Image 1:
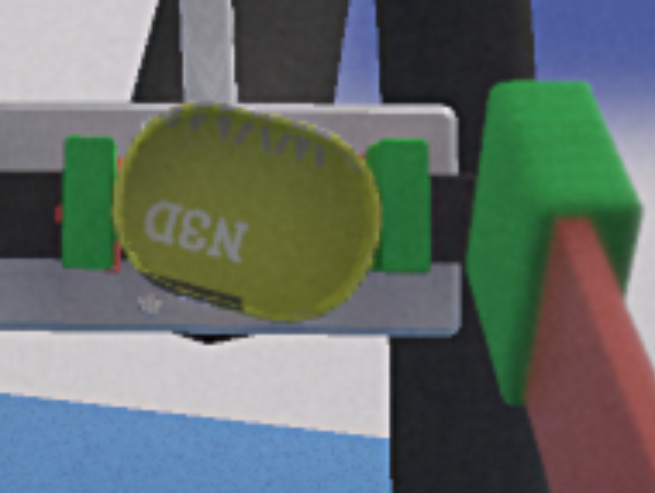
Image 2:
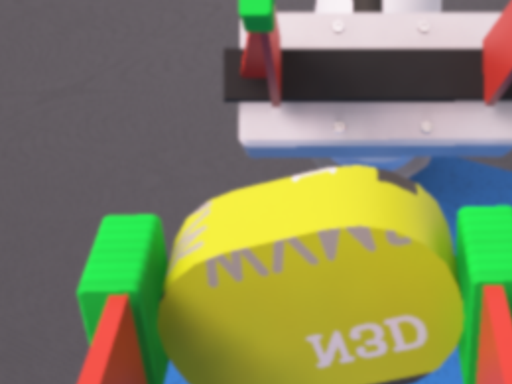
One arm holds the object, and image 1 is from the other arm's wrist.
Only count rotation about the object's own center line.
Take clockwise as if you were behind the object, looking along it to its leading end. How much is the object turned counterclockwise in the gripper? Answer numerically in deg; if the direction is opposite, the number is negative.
14.5
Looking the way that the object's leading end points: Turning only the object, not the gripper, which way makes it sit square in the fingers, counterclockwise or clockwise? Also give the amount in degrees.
Clockwise, 14.5 deg
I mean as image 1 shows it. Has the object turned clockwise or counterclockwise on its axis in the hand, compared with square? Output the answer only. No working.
Clockwise
